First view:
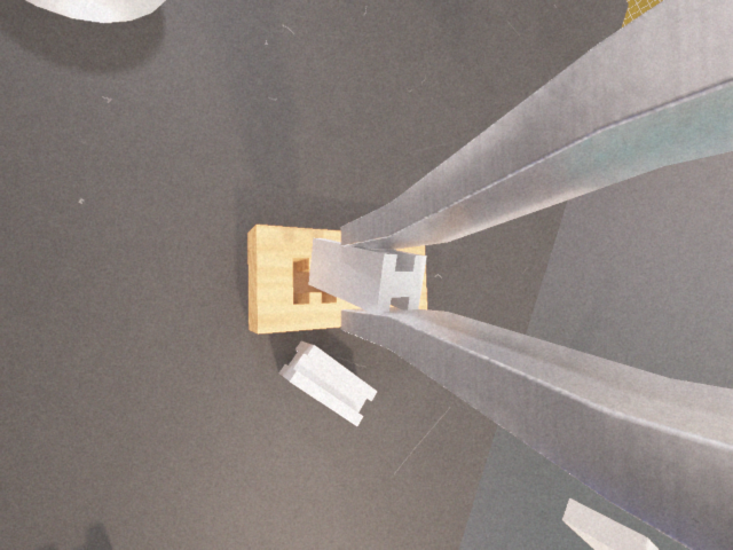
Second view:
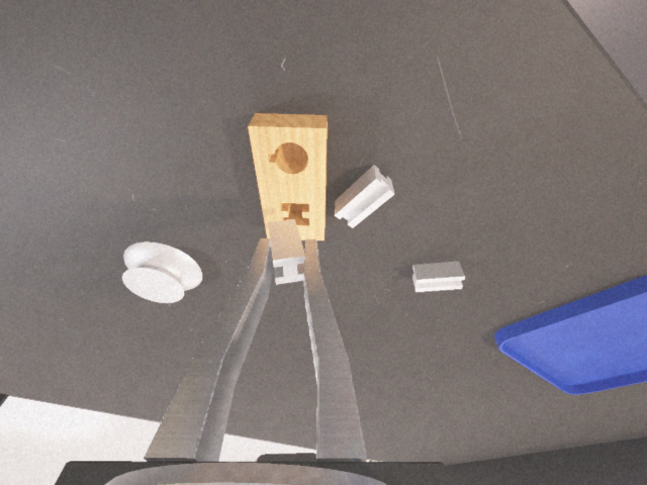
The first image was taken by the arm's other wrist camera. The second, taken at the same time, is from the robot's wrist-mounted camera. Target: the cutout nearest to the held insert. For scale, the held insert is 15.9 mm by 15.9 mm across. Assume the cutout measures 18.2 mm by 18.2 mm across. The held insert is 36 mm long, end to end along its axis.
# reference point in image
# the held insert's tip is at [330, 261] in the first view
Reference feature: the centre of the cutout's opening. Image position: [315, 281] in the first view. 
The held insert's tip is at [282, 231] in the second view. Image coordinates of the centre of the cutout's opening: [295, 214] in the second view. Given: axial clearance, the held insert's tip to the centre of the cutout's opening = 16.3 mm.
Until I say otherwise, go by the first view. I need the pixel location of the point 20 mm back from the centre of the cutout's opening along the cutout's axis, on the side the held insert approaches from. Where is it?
[336, 278]
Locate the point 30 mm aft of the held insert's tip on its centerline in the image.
[387, 279]
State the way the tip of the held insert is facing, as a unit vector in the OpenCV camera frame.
[-0.62, -0.20, 0.76]
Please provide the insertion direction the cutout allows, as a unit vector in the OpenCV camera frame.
[-0.50, 0.06, 0.87]
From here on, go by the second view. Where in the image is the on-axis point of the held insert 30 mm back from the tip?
[288, 262]
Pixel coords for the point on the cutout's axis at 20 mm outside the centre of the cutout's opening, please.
[291, 236]
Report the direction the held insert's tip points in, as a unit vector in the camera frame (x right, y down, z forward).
[-0.22, -0.57, 0.79]
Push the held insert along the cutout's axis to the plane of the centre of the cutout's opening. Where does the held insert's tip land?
[286, 214]
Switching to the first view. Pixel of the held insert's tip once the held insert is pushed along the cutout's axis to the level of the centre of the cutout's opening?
[314, 266]
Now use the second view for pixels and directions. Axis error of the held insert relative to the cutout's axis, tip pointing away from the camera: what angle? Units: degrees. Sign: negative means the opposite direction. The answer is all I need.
+12
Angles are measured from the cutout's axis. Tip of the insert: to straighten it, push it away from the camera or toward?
Toward
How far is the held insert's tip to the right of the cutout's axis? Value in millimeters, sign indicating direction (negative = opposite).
-5.8
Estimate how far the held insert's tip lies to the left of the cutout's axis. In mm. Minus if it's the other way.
+5.8
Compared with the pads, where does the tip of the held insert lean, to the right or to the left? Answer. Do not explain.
left
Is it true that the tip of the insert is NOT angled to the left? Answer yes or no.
no
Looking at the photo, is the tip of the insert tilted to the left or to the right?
To the left.
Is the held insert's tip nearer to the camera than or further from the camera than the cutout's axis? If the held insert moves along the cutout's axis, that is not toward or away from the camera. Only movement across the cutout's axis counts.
further
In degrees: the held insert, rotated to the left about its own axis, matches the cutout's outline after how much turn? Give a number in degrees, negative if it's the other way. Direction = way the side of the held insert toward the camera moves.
0
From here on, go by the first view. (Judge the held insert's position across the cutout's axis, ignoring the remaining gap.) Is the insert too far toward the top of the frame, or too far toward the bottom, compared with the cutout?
Too far toward the top
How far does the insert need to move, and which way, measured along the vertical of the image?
5.9 mm toward the bottom
